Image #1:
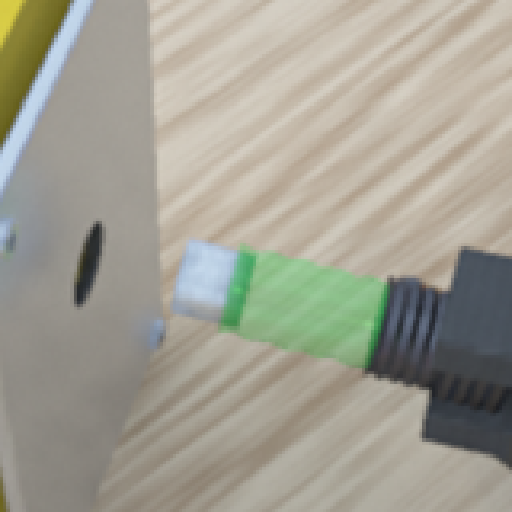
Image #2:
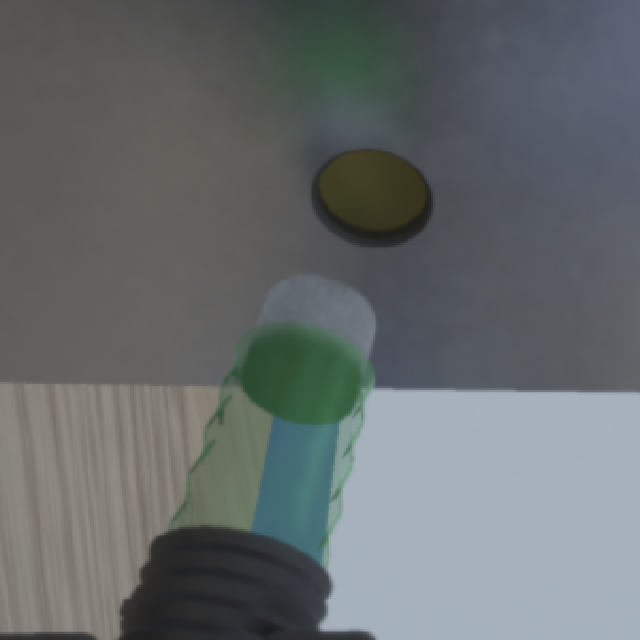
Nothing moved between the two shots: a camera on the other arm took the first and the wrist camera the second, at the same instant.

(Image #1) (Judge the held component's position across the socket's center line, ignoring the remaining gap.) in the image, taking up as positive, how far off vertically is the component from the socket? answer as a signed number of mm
+1.9 mm

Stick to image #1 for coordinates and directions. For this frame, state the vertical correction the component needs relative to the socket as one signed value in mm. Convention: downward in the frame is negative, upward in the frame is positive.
-1.9 mm

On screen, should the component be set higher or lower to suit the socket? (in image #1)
lower

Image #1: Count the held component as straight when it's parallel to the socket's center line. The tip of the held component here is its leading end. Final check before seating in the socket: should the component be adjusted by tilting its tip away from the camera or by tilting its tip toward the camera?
It should be adjusted by tilting its tip 9° away from the camera.

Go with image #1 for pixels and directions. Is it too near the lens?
No

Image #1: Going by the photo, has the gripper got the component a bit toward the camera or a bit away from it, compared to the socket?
A bit away from the camera, 7.1 mm.

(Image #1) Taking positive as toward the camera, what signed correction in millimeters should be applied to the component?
+7.1 mm
